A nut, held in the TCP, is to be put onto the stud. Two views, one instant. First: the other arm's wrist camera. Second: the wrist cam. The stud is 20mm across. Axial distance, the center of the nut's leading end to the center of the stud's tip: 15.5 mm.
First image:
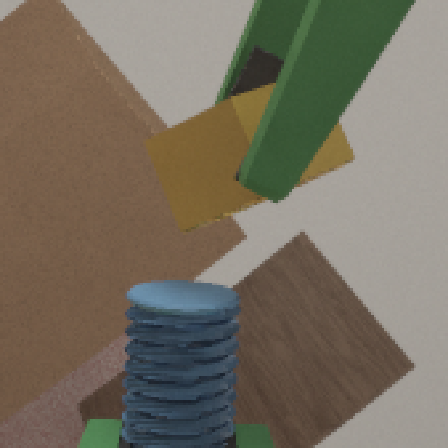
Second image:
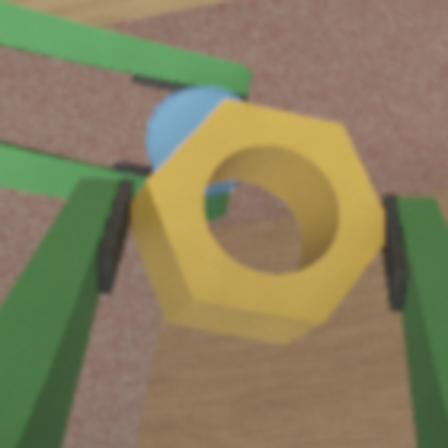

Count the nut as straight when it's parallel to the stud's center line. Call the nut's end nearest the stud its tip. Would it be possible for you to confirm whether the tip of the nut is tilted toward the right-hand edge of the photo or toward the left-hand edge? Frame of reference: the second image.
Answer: It is tilted toward the left-hand edge.

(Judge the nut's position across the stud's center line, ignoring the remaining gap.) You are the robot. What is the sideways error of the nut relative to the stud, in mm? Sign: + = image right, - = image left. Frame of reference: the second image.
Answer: +6.0 mm

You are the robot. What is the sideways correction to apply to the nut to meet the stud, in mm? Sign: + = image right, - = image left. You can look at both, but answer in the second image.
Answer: -6.0 mm
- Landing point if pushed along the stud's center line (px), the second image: x=237, y=229
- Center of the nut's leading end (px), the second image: x=239, y=239
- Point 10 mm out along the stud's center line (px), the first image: x=185, y=235
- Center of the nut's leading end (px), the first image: x=267, y=198
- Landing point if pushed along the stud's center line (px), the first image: x=263, y=283
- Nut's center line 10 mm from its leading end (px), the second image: x=258, y=222
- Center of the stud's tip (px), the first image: x=183, y=292
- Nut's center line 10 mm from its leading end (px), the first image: x=245, y=147

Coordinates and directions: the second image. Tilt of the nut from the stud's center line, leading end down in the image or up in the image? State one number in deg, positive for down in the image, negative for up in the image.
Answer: 22

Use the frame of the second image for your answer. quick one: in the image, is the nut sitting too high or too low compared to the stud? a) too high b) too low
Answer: b

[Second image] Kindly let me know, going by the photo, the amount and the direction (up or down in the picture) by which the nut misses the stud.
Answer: Down, 15.6 mm

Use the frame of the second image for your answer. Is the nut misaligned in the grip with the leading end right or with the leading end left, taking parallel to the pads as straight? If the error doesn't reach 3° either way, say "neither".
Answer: Left
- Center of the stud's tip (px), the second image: x=202, y=141
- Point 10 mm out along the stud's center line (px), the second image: x=201, y=142

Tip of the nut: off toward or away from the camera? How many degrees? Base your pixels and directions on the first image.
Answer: Toward, 10°

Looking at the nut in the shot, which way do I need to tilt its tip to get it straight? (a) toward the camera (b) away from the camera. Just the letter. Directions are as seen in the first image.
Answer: b
